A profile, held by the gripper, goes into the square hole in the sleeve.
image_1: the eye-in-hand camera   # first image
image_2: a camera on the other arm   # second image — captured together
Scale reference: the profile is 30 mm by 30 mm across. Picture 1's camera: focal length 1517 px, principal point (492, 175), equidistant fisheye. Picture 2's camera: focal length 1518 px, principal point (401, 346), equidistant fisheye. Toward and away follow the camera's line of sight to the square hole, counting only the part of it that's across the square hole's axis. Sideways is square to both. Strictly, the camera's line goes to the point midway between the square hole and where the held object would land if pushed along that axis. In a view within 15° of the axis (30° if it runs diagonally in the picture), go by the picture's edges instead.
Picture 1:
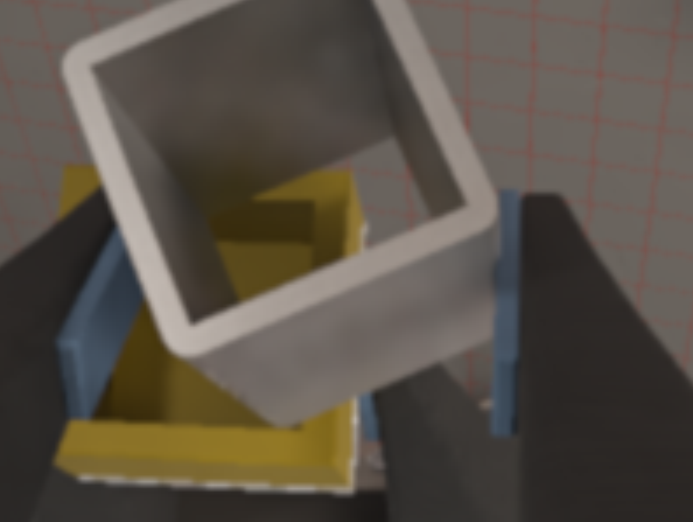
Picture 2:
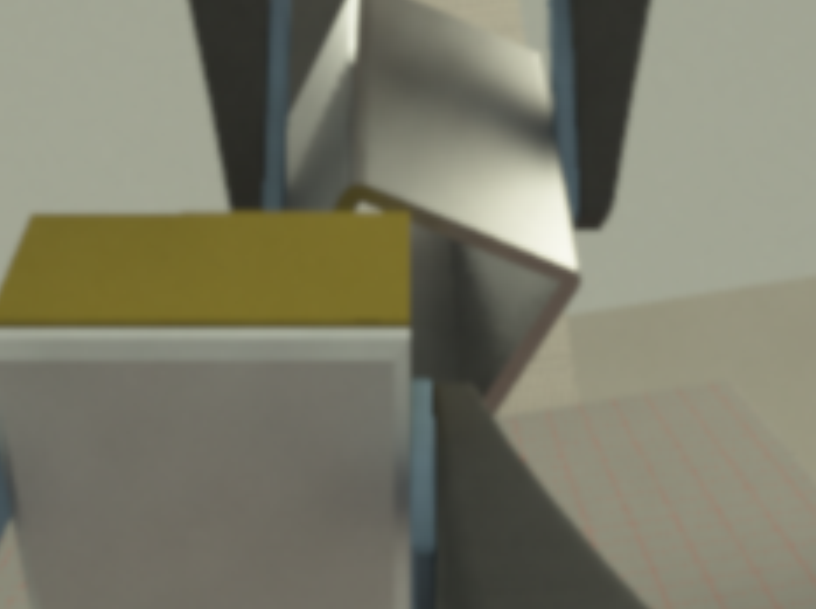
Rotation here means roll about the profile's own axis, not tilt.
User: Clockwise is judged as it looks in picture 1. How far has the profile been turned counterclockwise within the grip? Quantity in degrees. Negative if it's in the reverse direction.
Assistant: +25.4

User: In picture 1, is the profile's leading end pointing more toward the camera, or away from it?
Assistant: away

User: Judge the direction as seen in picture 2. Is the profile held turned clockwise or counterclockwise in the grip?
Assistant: clockwise
